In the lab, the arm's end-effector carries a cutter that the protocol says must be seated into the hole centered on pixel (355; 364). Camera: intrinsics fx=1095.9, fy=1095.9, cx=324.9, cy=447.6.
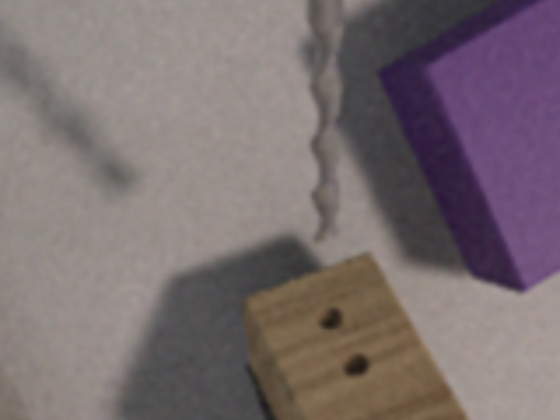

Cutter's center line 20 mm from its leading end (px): (325, 104)
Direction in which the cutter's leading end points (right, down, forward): [0.00, 0.43, 0.90]
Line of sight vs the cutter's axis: 36°
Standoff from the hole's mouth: 15.6 mm
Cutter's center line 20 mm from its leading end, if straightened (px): (319, 96)
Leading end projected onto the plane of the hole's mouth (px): (328, 318)
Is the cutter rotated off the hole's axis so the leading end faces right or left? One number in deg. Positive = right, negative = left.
-1
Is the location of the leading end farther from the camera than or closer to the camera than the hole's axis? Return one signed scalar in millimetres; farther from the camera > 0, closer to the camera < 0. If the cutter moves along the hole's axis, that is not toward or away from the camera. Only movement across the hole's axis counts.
6.8
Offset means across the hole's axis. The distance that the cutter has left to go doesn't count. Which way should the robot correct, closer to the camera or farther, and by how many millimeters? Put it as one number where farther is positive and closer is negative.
-6.8 mm
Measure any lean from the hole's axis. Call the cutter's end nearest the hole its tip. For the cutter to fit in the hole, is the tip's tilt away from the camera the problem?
Yes
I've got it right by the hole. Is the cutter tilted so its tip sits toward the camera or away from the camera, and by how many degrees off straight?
Tip away from the camera, 3°
